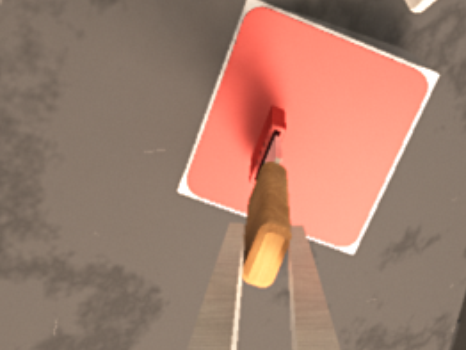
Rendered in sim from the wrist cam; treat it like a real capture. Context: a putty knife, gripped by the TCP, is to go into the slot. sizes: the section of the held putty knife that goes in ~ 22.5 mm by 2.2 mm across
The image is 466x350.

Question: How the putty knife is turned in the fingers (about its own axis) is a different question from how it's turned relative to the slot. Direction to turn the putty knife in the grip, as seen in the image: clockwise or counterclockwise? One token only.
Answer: counterclockwise
